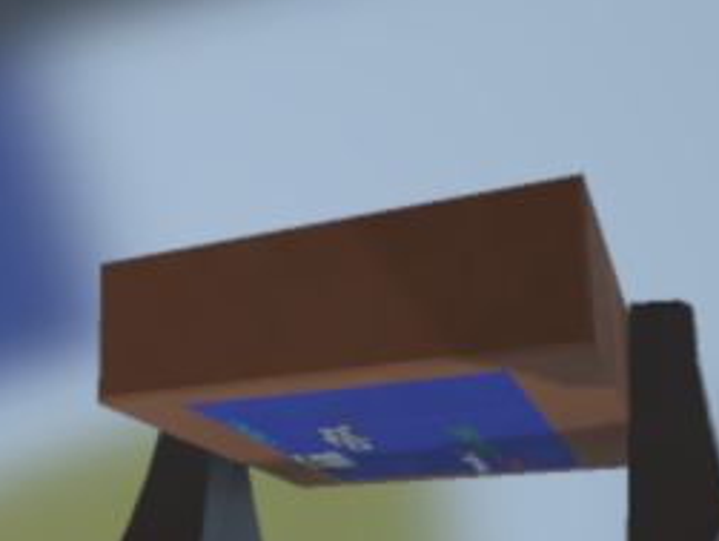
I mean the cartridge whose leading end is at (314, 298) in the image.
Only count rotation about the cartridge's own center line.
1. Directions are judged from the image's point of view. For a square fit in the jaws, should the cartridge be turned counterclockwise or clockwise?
Clockwise

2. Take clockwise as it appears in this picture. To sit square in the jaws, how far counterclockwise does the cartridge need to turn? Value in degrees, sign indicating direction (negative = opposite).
-4.8

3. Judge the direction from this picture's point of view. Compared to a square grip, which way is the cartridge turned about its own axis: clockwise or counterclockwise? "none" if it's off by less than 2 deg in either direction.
Counterclockwise
